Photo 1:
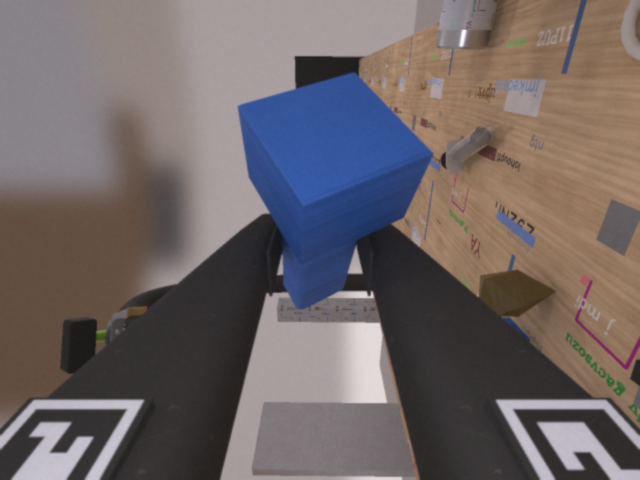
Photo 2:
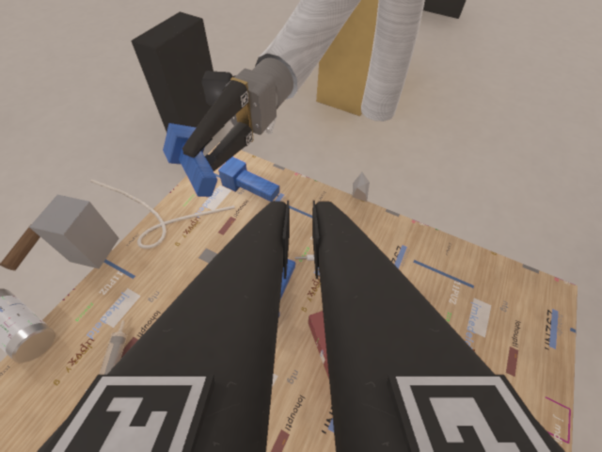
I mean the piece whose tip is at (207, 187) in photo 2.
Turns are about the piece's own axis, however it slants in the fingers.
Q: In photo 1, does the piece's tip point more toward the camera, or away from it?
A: Away
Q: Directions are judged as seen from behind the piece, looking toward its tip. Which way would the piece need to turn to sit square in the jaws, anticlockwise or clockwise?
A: Clockwise
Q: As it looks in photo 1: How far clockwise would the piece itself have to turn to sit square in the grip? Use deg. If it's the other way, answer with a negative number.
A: +29.4
